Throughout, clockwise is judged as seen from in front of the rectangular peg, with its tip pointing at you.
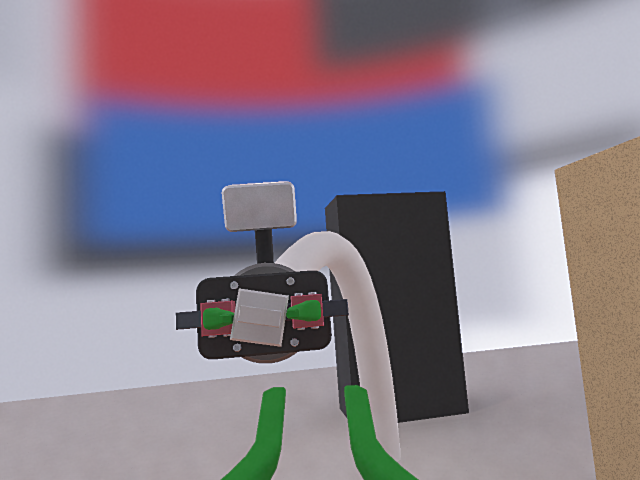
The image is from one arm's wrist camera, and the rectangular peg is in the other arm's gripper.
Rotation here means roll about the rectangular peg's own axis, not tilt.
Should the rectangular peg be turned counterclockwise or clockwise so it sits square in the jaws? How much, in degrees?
Counterclockwise, 13°
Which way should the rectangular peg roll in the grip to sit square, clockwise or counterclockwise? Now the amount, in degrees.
Counterclockwise, 13°
